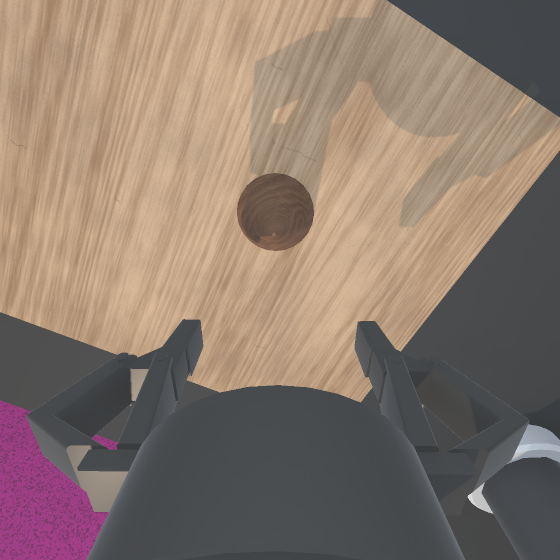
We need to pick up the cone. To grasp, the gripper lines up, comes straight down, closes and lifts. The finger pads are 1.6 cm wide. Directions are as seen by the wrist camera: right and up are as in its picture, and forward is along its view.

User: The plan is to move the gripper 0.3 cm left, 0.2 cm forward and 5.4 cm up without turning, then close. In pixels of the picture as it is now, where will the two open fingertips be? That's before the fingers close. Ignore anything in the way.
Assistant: (196, 225) and (348, 226)

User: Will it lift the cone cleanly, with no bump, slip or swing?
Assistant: Yes

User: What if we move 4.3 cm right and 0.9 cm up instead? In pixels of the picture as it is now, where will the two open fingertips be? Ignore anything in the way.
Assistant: (288, 314) and (441, 315)

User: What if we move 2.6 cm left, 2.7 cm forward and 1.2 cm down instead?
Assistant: (169, 344) and (299, 346)
